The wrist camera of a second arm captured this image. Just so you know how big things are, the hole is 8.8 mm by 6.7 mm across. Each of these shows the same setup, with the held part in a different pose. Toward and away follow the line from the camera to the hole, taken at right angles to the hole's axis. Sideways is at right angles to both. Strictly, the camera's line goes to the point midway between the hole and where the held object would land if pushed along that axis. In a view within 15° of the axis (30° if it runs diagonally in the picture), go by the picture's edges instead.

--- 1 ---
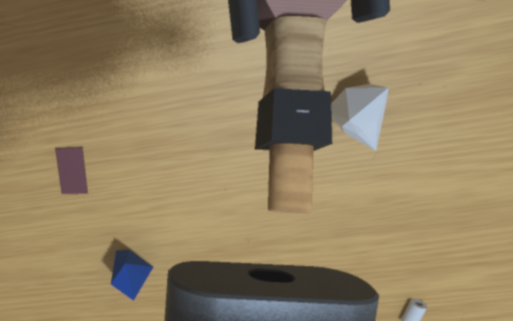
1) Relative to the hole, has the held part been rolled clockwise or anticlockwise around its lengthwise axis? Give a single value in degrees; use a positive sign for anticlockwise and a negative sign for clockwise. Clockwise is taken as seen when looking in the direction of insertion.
0
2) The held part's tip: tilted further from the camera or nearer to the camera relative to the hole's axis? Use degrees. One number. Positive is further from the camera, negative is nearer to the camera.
-16
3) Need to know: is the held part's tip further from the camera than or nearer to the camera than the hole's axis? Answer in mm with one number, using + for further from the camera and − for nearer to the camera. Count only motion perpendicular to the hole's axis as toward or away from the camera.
-5.4

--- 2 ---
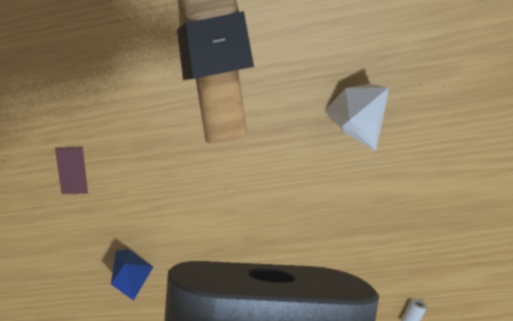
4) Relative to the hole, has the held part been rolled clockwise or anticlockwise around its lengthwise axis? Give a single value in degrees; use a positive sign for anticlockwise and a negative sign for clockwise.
+2
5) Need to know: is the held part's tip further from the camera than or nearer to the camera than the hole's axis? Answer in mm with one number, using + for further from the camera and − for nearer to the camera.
-5.1

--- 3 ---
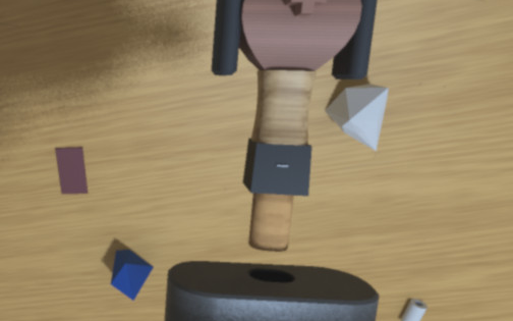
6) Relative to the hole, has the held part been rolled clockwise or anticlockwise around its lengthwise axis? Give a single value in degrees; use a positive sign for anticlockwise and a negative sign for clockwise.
-6
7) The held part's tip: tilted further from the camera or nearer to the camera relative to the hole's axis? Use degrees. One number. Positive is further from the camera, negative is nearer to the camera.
0
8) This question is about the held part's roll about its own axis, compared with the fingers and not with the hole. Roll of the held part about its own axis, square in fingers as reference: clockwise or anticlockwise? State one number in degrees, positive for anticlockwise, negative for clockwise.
-6
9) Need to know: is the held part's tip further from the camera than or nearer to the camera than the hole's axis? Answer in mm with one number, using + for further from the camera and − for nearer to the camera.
+3.6

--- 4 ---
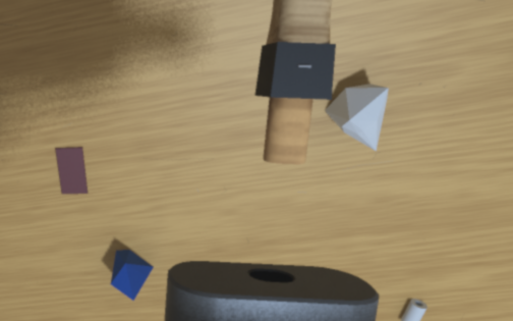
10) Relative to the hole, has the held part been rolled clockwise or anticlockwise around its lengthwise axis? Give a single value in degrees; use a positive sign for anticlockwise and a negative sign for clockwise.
0
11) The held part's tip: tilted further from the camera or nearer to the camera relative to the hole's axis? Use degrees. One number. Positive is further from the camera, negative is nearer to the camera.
0
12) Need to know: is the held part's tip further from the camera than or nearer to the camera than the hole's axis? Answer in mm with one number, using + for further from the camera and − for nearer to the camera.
0.0

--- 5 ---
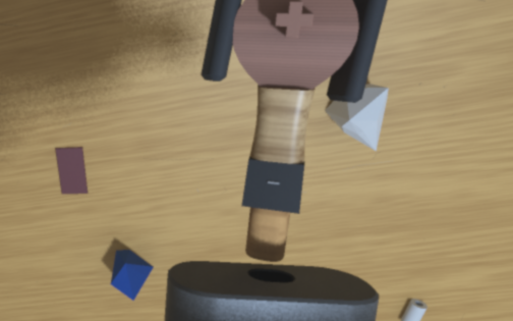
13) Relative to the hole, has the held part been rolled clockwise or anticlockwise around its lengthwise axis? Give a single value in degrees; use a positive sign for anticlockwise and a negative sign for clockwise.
-19
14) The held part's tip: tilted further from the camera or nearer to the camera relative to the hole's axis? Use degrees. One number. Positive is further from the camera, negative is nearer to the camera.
+8
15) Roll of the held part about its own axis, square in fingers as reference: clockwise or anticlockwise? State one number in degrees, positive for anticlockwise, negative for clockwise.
-18
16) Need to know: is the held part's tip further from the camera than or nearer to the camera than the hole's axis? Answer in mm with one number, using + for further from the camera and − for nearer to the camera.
+5.5

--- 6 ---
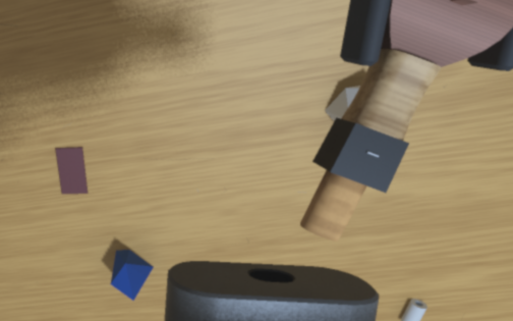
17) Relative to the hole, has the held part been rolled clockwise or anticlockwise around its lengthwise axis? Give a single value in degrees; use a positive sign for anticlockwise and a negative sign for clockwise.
-3
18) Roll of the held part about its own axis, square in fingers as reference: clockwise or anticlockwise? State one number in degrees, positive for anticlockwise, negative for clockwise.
-4

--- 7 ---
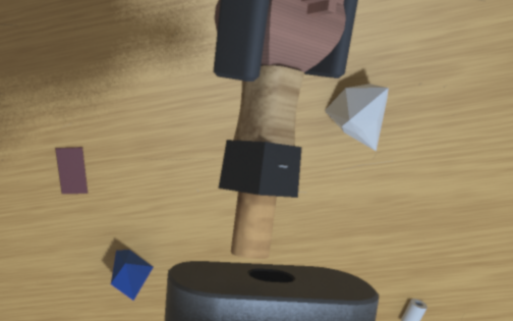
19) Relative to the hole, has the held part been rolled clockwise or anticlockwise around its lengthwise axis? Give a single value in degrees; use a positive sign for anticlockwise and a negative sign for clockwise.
+32
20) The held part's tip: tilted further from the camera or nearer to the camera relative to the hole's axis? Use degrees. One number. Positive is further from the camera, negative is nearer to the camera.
-9
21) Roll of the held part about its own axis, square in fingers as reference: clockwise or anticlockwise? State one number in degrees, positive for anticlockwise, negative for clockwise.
+1
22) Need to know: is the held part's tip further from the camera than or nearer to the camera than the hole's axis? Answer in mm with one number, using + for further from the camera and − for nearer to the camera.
-4.6

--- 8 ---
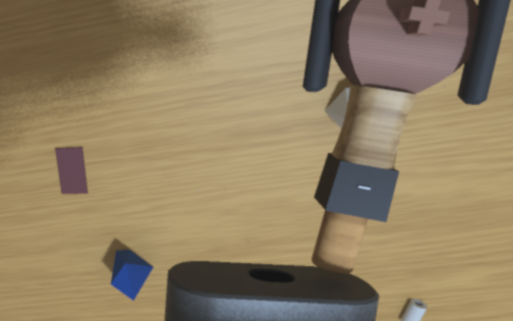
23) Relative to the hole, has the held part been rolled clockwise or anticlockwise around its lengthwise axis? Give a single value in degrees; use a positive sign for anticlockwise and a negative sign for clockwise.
-9
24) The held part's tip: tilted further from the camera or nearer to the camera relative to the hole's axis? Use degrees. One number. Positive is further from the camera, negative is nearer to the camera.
0
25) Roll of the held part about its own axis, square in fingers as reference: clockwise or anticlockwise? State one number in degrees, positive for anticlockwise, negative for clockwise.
+19
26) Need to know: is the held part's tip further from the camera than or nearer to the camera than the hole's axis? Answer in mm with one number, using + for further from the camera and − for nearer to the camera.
+5.1
